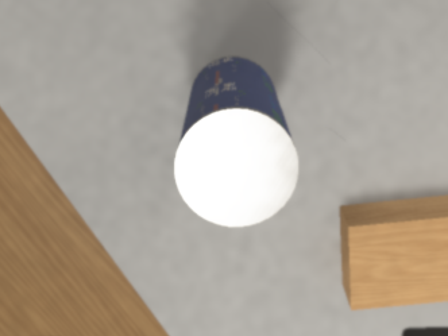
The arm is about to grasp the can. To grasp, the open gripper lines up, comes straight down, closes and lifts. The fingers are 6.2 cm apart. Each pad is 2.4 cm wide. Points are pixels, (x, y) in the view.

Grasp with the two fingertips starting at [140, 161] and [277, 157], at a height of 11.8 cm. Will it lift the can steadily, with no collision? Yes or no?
No
